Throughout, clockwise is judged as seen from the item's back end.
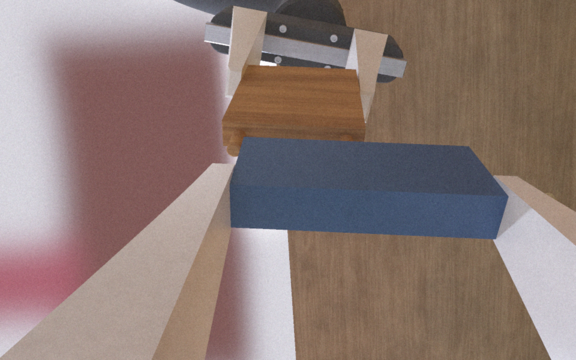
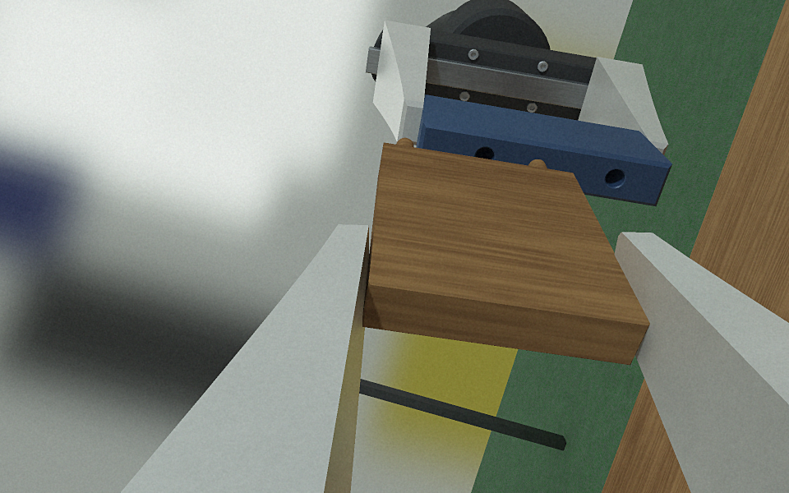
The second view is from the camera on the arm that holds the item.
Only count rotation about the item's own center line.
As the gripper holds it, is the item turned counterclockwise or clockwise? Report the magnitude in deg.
8° clockwise
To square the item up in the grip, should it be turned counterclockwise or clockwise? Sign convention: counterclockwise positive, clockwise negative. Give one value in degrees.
+8
